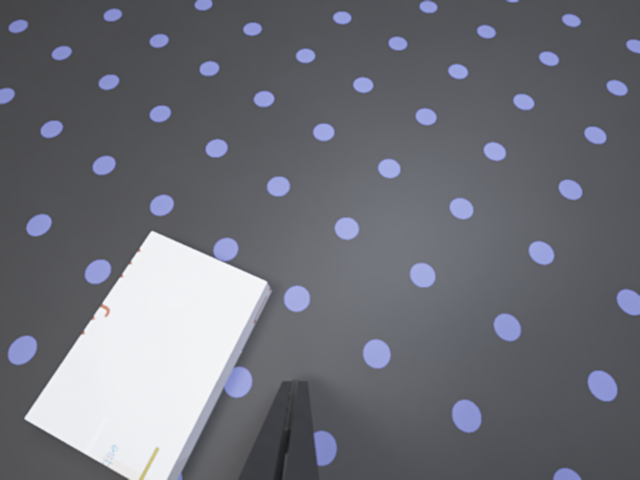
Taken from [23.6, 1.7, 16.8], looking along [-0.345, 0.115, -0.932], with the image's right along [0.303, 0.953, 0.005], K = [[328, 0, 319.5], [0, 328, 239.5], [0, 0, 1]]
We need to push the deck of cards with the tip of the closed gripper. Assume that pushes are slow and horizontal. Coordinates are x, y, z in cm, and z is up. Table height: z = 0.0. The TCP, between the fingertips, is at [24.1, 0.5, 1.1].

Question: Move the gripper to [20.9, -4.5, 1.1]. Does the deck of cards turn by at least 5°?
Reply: No

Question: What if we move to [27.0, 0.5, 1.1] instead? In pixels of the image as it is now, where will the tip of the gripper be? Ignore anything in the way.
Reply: [315, 464]

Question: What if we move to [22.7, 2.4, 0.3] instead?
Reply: [325, 345]

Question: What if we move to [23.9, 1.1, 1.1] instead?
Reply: [306, 379]
